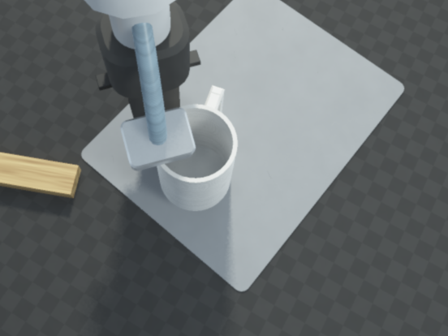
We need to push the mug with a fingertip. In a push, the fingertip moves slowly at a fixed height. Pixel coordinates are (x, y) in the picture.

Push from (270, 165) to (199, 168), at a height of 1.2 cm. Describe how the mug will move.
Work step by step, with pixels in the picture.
In the picture, it goes mostly left.
The center of mass is at (197, 157). Projected to the push's height, it's at (197, 166).
The push's line passes through the center of mass.
Pushing left, through the center of mass, slides it with almost no turn.
Answer: It slides along with almost no turn.
